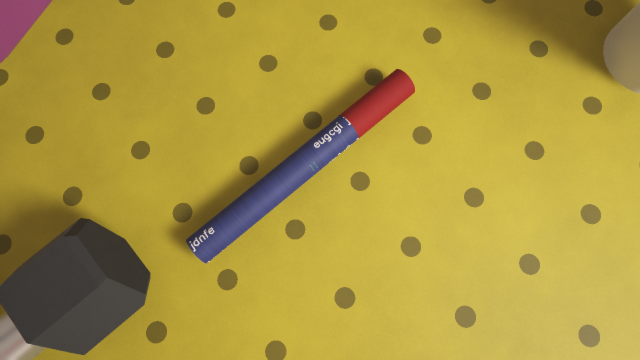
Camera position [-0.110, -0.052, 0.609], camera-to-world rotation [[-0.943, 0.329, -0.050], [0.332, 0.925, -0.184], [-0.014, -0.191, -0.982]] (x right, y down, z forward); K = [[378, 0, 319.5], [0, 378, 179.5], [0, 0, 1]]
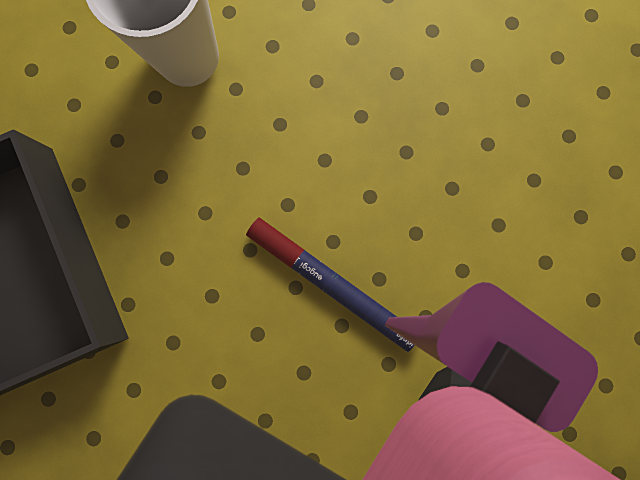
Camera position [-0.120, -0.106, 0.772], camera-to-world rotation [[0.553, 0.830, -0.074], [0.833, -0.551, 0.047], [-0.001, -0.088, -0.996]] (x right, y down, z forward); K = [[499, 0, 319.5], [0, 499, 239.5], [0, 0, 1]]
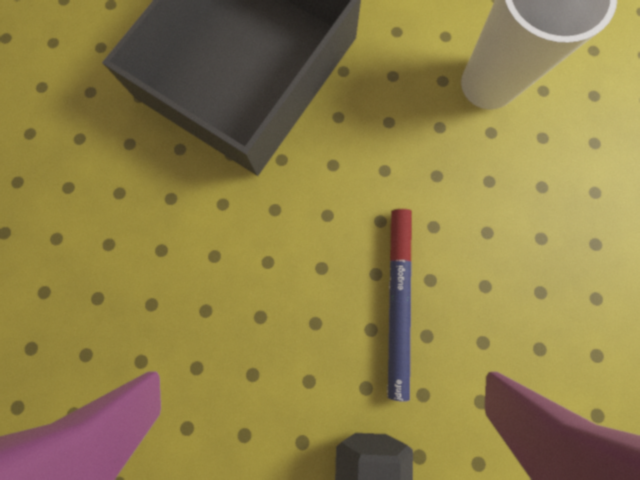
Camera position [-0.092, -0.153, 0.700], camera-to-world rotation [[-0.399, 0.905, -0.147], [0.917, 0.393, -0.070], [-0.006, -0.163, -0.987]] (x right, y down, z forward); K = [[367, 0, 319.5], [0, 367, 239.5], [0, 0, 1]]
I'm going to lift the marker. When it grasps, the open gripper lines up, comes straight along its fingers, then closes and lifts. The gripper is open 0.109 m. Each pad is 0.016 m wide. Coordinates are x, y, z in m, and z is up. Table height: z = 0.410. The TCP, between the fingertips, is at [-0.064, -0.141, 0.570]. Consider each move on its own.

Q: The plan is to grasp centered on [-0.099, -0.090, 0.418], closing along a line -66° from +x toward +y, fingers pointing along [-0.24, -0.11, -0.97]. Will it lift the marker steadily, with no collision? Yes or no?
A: Yes

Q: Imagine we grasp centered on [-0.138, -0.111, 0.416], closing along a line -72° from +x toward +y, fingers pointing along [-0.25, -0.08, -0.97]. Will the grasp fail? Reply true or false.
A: false

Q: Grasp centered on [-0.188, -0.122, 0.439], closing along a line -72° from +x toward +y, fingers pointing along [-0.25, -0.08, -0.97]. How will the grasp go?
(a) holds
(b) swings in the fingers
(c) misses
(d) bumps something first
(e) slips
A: c

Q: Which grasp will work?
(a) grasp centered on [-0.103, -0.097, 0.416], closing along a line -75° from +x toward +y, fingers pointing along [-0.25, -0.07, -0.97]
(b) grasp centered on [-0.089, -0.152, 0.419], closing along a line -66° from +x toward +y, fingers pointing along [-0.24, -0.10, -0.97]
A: (a)

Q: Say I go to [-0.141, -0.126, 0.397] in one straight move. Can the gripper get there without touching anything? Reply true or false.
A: false

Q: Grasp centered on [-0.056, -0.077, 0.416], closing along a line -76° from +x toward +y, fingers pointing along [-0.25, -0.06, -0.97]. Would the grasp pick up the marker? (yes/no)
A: yes

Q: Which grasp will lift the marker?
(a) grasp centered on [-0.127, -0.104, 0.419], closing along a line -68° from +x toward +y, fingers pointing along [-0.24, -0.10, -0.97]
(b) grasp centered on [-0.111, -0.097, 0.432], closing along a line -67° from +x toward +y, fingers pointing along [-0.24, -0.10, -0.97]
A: (a)

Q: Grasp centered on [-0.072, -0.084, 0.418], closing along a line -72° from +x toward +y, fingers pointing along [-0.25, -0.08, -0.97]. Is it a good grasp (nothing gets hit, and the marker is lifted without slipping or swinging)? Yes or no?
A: Yes
